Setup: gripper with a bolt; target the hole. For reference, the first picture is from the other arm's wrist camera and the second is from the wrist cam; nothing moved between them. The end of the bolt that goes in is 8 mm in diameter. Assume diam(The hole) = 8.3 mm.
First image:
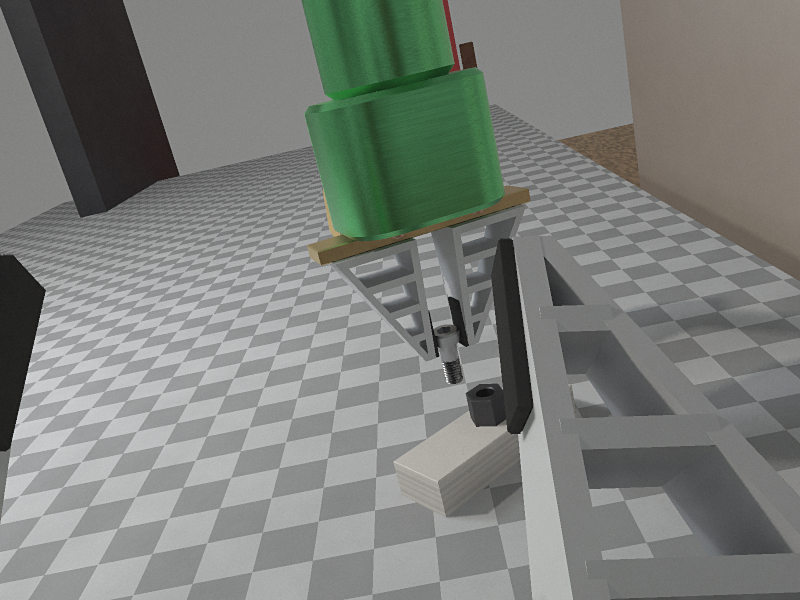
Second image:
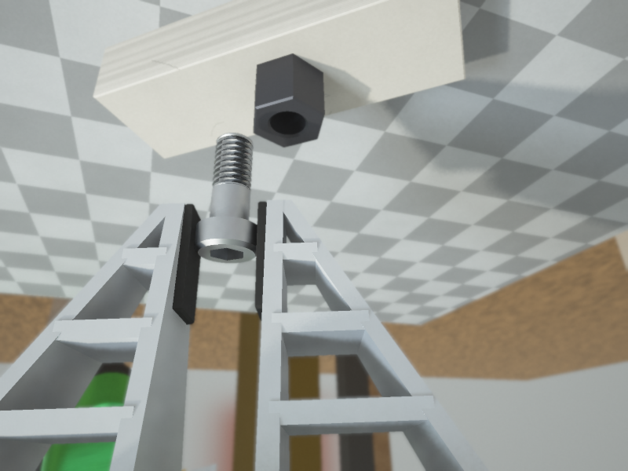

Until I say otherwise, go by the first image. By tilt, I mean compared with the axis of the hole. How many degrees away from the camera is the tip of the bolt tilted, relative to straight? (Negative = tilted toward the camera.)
3.7°
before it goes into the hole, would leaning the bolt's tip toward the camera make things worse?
no
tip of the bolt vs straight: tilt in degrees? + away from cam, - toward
+3.7°
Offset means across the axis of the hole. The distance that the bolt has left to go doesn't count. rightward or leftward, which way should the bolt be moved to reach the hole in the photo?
rightward
